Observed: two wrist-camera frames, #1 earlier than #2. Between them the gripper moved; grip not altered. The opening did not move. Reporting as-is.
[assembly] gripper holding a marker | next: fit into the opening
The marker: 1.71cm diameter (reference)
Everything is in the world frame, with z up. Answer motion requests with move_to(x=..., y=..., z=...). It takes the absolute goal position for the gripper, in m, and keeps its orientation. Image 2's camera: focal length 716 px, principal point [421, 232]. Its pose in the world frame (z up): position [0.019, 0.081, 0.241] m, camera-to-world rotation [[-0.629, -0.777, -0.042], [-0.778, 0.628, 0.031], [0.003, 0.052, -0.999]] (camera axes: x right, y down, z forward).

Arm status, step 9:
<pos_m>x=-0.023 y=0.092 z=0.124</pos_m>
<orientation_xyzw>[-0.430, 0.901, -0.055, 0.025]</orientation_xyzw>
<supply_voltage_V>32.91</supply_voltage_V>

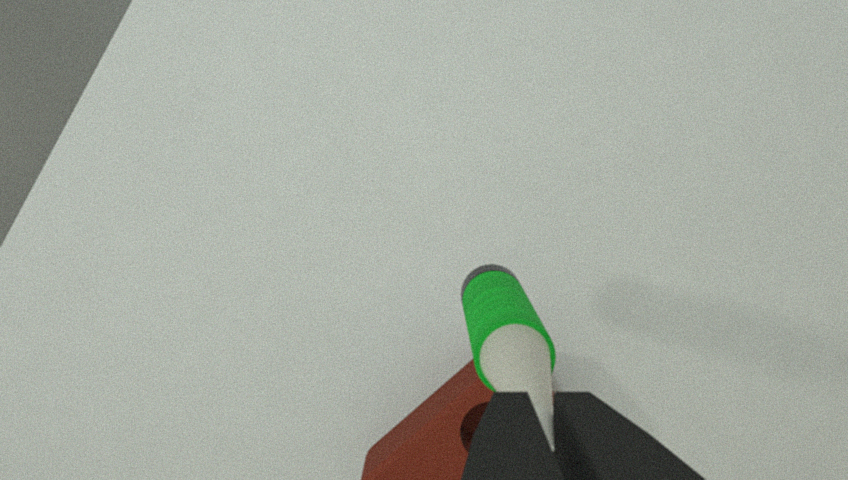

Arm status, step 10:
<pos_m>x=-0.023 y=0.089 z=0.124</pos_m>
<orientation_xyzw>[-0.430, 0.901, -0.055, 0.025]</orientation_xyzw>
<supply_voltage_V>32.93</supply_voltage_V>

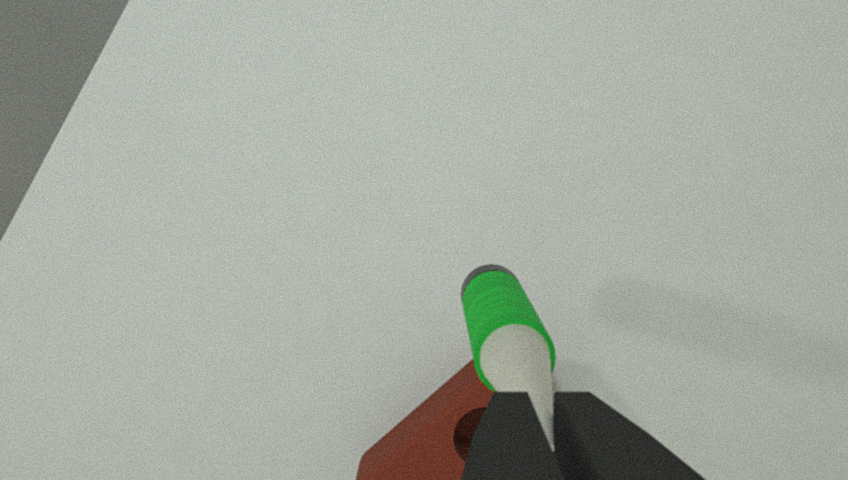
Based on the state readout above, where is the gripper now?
x=-0.023 y=0.089 z=0.124
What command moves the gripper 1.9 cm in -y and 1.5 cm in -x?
move_to(x=-0.038, y=0.070, z=0.124)
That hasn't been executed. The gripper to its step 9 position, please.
move_to(x=-0.023, y=0.092, z=0.124)
